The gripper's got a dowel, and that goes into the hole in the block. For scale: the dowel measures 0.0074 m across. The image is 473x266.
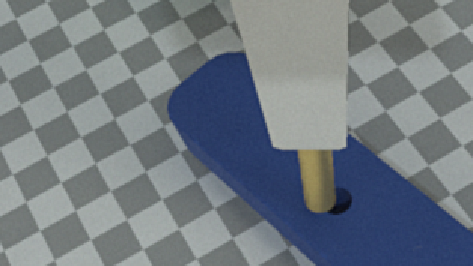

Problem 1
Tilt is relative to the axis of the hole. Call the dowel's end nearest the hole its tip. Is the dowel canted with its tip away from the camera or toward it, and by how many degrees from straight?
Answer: Tip toward the camera, 4°

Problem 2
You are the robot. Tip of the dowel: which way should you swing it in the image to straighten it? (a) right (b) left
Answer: a

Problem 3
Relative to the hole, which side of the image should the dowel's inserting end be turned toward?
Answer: Right

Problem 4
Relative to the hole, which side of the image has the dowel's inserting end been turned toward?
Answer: Left

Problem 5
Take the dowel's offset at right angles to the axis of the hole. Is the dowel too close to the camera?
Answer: Yes.

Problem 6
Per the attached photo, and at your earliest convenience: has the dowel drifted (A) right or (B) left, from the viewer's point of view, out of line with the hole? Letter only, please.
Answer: B
